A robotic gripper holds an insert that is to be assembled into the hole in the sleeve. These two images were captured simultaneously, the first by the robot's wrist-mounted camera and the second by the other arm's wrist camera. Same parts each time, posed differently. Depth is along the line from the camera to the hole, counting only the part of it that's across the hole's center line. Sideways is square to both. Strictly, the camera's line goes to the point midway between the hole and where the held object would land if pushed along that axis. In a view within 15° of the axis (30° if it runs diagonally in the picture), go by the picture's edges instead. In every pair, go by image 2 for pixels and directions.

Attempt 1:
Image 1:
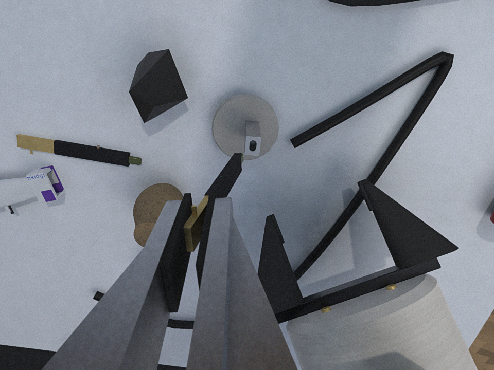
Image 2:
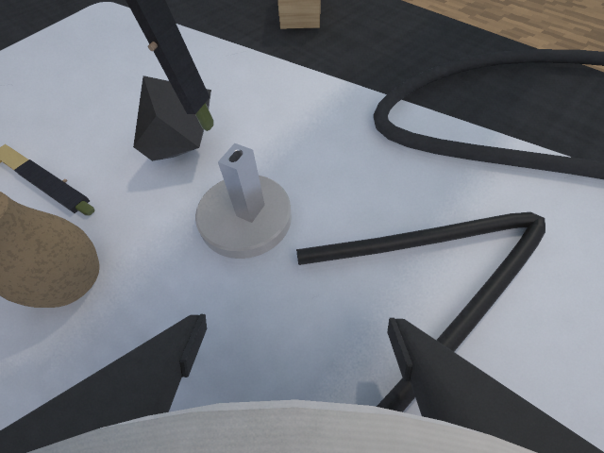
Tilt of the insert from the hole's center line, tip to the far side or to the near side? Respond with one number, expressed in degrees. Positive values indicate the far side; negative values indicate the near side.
-9
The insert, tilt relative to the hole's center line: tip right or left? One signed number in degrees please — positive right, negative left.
8
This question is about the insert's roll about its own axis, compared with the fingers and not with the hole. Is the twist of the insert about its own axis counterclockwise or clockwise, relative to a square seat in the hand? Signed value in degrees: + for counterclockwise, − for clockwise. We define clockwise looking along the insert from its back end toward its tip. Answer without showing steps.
0
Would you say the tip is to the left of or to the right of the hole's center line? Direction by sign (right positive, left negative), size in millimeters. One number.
-5
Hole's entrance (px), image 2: (235, 155)
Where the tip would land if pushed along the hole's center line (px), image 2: (218, 154)

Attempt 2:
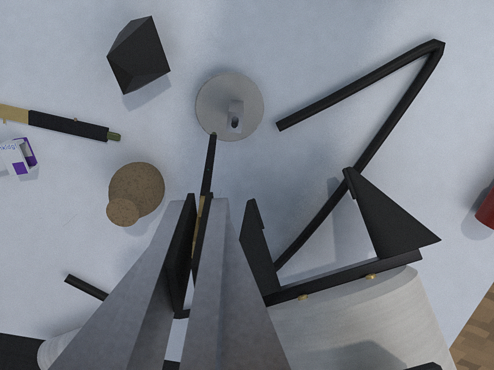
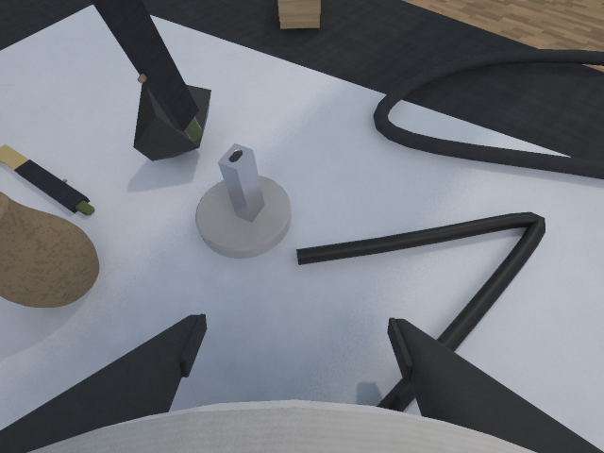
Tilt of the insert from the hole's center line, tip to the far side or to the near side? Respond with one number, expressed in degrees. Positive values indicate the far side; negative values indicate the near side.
8
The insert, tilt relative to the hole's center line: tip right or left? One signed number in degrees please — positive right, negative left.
7
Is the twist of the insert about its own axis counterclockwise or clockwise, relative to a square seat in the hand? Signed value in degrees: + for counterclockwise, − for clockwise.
-11
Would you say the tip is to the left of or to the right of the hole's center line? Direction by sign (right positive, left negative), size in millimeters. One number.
-9
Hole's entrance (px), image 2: (235, 155)
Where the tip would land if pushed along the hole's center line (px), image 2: (205, 157)

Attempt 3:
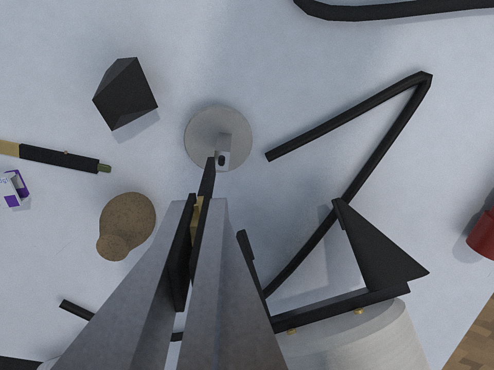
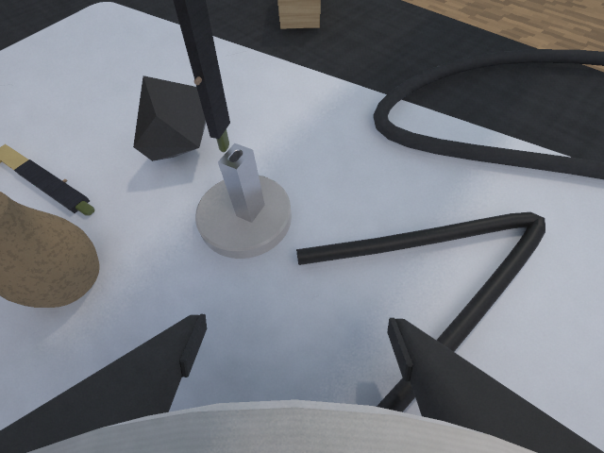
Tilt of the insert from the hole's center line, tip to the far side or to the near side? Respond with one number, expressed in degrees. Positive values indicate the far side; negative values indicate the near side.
-3
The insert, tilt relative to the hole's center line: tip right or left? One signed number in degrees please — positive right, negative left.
-3
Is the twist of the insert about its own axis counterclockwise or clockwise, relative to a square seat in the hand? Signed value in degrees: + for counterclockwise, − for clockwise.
0
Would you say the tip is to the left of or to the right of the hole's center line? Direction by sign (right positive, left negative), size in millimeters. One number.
-3
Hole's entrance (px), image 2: (235, 155)
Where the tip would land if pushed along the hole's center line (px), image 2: (225, 151)

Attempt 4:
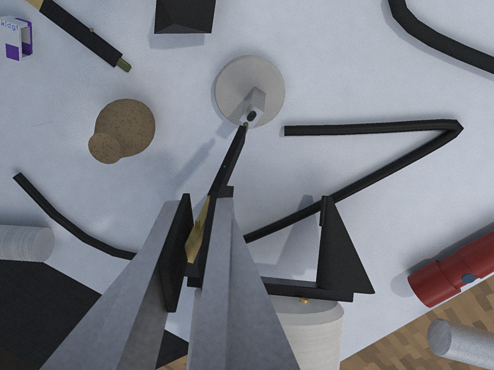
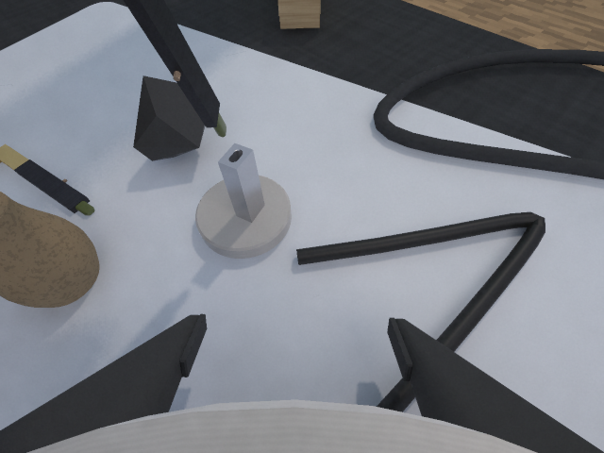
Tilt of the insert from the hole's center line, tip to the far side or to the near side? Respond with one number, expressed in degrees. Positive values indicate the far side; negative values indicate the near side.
8
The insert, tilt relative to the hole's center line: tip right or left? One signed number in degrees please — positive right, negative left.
10
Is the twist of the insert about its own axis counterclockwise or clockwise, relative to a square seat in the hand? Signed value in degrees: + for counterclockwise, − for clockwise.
-9
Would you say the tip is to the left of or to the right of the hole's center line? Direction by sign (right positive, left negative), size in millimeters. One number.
-2
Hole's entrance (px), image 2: (235, 155)
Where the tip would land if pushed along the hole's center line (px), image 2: (230, 157)

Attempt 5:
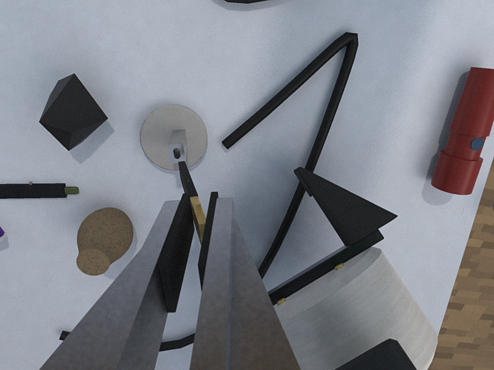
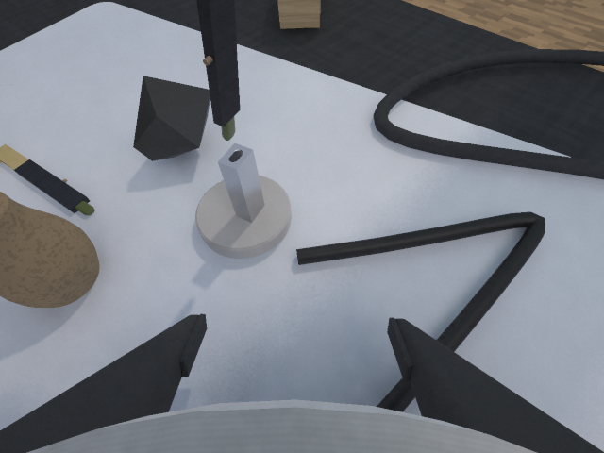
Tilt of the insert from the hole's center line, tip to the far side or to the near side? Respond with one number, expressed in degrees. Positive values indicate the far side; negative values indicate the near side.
4
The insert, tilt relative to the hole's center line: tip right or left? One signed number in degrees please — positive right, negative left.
-8
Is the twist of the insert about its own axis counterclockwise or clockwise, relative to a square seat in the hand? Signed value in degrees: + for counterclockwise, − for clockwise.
1
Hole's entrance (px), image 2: (235, 155)
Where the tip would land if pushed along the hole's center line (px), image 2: (236, 163)

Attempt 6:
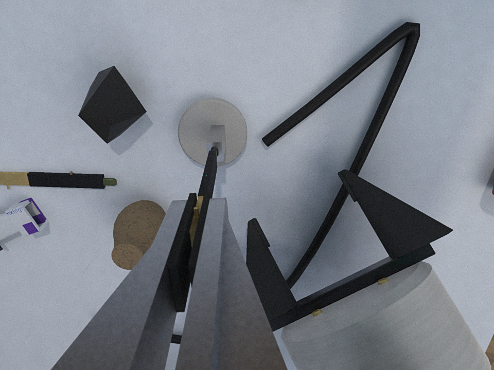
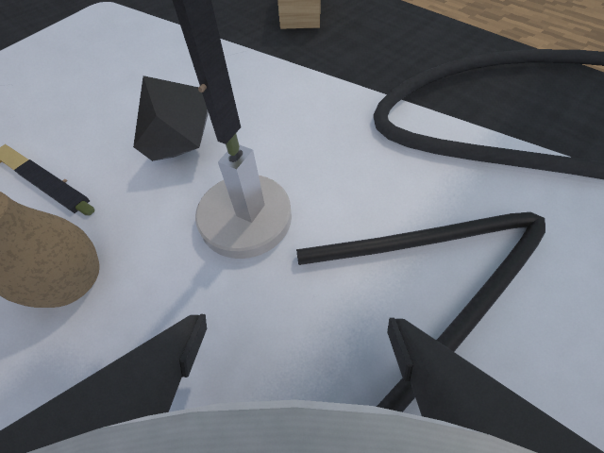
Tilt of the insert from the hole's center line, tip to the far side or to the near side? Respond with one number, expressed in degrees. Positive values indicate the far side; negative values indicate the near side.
0
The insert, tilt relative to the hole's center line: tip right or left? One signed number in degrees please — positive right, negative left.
0
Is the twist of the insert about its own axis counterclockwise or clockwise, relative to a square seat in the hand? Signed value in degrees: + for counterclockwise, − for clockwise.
0
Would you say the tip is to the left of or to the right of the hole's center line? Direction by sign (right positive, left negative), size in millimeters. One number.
0
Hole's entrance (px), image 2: (235, 155)
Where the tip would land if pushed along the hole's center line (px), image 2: (235, 155)
